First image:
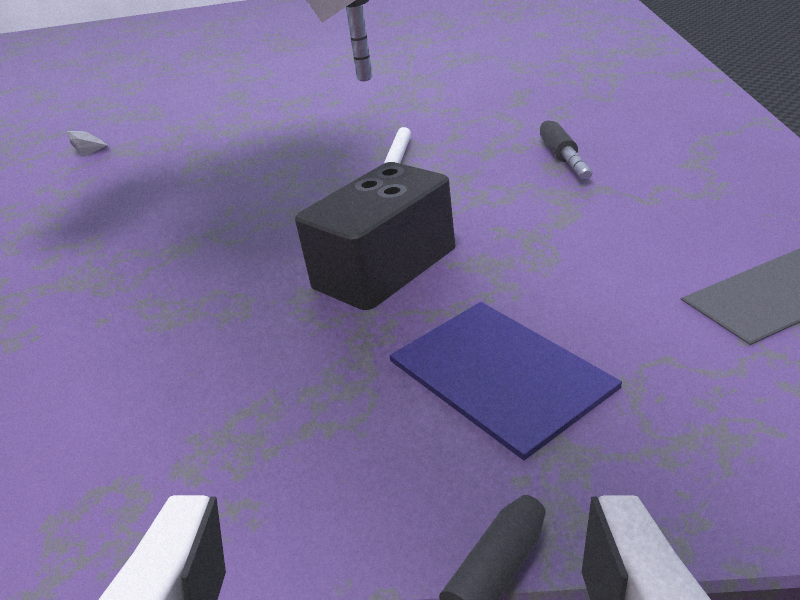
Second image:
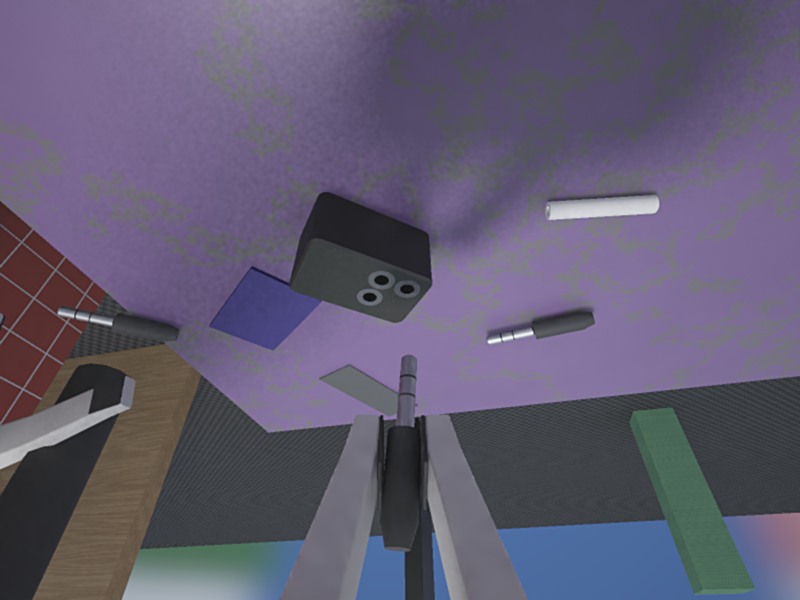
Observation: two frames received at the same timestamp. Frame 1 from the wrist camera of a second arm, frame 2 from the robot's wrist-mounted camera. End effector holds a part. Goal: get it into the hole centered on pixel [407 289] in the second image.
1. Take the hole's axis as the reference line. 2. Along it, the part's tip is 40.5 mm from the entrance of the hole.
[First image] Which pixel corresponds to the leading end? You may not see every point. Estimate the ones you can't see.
(365,79)
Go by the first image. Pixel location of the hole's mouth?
(389,172)
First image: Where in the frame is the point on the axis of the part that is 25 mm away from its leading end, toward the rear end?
(355,15)
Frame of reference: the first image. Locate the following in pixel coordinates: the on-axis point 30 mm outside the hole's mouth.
(379,104)
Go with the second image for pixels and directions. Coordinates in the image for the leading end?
(409,357)
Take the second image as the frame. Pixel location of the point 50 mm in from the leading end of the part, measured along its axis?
(400,493)
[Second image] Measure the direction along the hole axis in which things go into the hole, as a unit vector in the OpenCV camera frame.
[0.00, -0.76, 0.65]
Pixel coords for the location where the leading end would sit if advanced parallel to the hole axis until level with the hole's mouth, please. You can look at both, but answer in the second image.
(407,282)
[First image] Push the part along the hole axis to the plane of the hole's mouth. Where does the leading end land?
(379,171)
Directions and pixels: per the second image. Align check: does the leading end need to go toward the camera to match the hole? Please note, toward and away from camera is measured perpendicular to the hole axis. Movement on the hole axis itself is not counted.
no
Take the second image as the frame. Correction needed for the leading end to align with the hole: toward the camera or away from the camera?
away
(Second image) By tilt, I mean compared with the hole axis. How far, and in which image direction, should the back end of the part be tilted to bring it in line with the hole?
3.9° to the right
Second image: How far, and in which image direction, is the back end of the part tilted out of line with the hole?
3.9° to the left
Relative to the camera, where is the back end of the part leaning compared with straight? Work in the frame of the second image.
Away from the camera
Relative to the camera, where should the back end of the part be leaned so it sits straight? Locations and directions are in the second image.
Toward the camera
